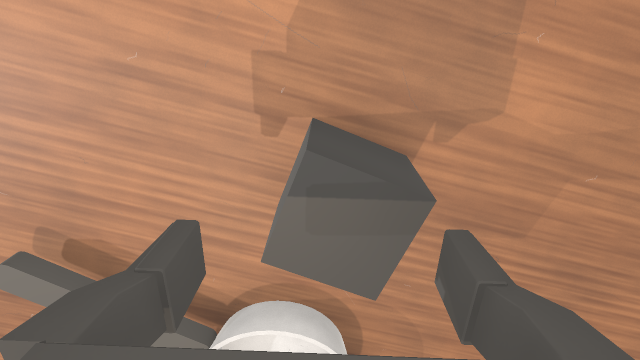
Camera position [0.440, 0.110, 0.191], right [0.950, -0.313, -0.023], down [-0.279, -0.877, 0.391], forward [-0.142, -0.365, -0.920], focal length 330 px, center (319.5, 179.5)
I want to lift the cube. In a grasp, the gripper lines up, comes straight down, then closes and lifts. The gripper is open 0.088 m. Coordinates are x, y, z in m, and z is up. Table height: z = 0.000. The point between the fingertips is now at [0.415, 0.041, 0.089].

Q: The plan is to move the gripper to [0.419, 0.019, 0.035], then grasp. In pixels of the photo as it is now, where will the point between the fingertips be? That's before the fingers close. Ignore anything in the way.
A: [341, 224]

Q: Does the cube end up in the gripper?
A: Yes.

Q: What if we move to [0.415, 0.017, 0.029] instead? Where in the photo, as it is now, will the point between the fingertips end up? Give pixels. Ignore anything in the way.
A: [335, 222]

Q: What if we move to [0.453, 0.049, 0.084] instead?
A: [414, 200]

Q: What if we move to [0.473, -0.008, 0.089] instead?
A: [495, 312]

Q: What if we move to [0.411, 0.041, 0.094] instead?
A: [309, 264]
